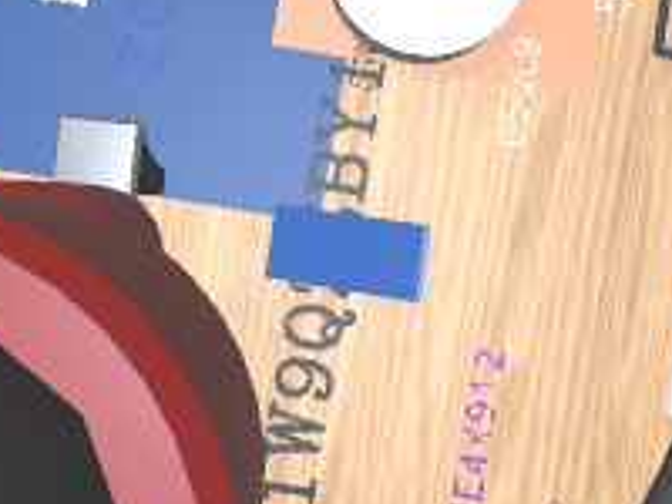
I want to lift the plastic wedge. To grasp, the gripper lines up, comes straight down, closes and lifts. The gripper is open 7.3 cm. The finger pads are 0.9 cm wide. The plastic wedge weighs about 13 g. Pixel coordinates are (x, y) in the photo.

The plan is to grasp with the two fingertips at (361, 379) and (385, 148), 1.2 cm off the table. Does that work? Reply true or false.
true
